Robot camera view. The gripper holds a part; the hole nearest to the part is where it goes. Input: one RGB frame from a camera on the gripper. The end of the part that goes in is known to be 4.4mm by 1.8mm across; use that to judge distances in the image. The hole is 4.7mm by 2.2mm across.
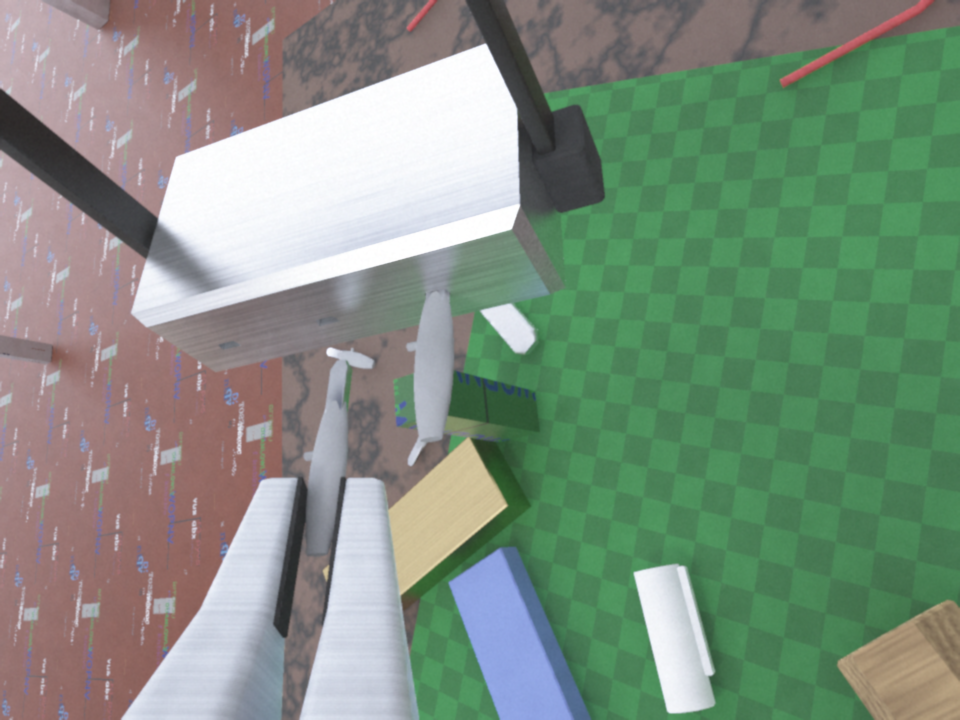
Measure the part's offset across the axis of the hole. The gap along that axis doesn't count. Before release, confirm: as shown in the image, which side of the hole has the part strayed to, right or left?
Right

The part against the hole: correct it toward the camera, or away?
toward the camera
